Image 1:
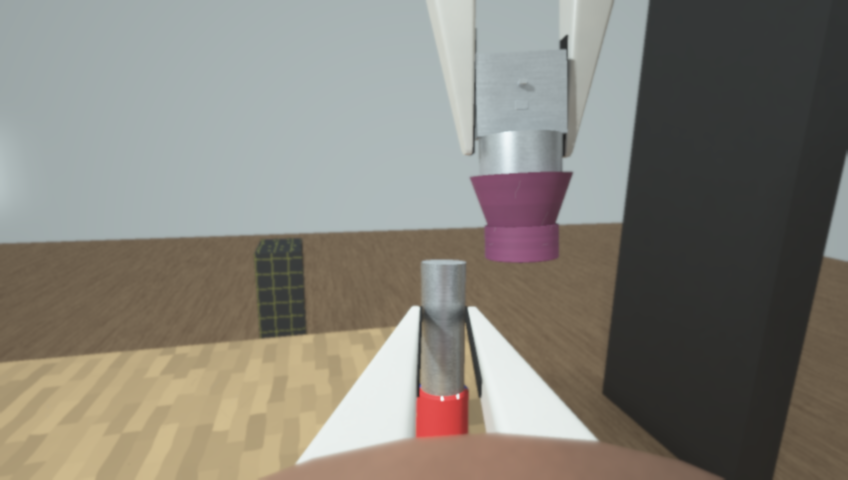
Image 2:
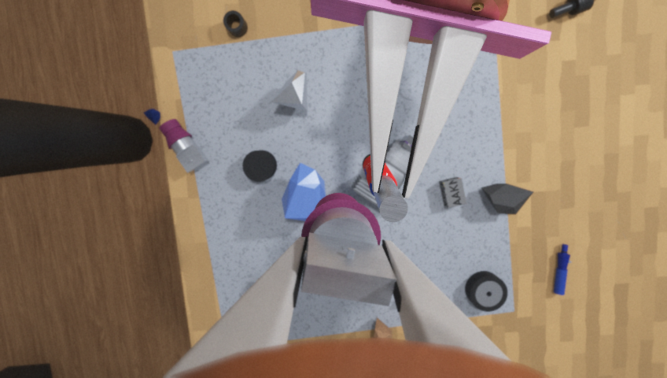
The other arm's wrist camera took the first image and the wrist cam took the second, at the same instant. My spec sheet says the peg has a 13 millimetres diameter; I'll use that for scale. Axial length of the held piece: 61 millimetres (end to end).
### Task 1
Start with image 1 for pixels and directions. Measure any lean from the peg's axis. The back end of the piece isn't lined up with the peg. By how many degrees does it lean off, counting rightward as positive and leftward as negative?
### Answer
-2°
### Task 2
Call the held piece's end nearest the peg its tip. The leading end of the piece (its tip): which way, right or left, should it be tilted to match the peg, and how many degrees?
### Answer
Left, 2°
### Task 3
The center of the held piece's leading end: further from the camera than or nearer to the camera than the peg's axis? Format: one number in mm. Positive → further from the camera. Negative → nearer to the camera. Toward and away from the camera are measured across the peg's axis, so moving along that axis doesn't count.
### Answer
11.2
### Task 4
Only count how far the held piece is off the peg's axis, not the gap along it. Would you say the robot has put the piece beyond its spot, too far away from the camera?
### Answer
Yes
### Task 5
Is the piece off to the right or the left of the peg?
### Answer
It's off to the right.
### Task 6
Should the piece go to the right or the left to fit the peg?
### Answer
It should go to the left.
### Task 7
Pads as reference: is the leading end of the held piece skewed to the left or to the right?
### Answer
Right
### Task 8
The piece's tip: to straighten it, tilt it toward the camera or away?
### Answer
Toward, by 3°.
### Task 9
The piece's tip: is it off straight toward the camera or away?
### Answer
Away, by 3°.
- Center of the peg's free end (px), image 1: (443, 262)
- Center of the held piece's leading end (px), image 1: (521, 257)
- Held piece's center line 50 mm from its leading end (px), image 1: (518, 92)
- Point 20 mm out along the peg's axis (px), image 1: (444, 193)
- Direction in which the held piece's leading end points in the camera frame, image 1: [0.04, 0.99, 0.10]
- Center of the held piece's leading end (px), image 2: (337, 216)
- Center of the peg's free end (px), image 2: (393, 209)
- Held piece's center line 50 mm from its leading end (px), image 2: (346, 268)
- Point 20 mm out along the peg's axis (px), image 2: (401, 226)
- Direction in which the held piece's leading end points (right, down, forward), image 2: [-0.04, -0.25, 0.97]
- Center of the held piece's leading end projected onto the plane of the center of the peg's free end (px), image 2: (337, 215)
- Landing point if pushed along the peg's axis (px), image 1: (521, 260)
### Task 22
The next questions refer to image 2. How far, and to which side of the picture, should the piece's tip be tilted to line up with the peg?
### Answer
4° to the right
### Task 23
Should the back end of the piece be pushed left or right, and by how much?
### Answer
Left, 4°
